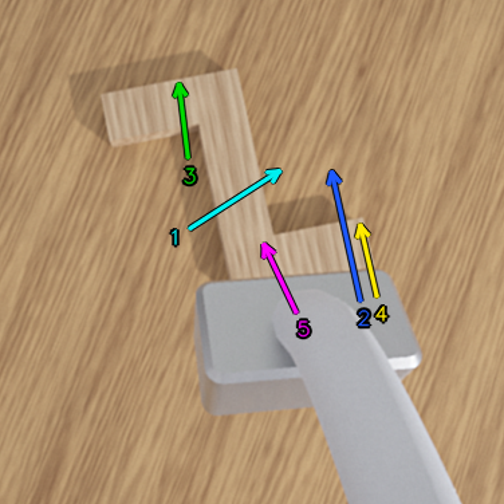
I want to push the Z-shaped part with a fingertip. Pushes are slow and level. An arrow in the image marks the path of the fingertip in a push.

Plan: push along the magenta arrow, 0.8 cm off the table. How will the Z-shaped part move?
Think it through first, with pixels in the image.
The push goes from (296, 312) to (264, 245).
In the image, it goes mostly up.
The center of mass is at (234, 181).
The push's line passes through the center of mass.
Pushing up, through the center of mass, slides it with almost no turn.
Answer: It slides along with almost no turn.
